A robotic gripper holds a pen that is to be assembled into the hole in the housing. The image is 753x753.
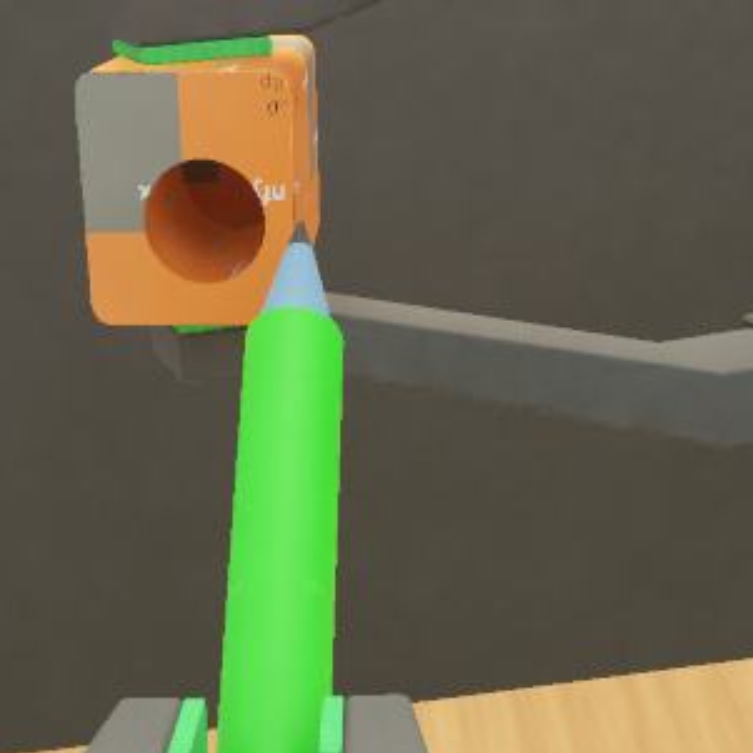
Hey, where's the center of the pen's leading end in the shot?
(300, 224)
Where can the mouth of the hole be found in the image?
(204, 222)
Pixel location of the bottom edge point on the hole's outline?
(208, 283)
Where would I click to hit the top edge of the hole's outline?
(201, 158)
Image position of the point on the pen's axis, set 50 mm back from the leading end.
(282, 568)
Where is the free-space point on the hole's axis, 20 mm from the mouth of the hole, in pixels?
(186, 250)
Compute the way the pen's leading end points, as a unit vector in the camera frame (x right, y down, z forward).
[-0.01, -0.86, 0.51]
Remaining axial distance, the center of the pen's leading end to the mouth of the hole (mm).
Can't tell exactly from nearly end-on: probably 0 to 20 mm. A look from the side would settle it.
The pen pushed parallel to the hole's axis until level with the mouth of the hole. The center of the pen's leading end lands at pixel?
(301, 222)
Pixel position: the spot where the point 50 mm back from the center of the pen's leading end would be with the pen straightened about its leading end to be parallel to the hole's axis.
(274, 308)
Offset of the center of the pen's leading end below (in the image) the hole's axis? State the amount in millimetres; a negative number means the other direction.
0.1
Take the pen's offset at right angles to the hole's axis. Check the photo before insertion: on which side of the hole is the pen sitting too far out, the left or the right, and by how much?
The right, 11.5 mm
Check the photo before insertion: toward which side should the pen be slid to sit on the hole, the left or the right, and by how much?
The left, 11.5 mm
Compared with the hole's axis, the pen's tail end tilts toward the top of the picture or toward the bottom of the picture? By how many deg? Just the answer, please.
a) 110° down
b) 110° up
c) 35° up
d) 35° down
d
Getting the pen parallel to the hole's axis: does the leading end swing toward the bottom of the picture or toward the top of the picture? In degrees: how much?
Down, 35°
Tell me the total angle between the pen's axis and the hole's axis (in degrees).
35°
